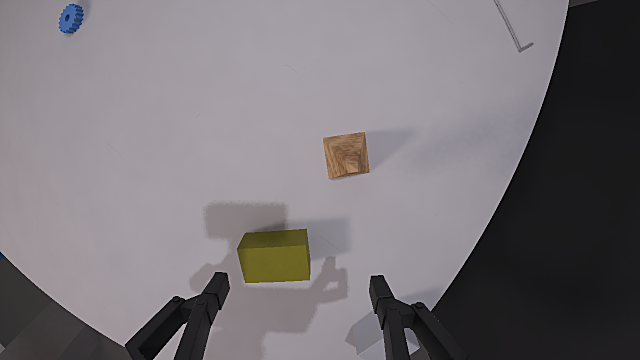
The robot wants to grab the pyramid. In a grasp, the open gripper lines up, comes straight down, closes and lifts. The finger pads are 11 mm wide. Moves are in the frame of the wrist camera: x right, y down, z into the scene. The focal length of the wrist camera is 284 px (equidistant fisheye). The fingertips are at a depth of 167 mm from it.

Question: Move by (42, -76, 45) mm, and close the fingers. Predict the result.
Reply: The fingers miss it, and close on air.

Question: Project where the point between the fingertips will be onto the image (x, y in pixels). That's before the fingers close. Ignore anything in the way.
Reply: (358, 165)

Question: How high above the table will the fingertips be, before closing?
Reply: 54 mm

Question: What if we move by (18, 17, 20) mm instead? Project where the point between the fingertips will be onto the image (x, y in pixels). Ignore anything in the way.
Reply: (326, 297)

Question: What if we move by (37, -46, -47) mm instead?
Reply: (373, 223)

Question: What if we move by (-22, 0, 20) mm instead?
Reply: (269, 273)

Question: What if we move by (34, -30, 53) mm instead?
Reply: (346, 224)
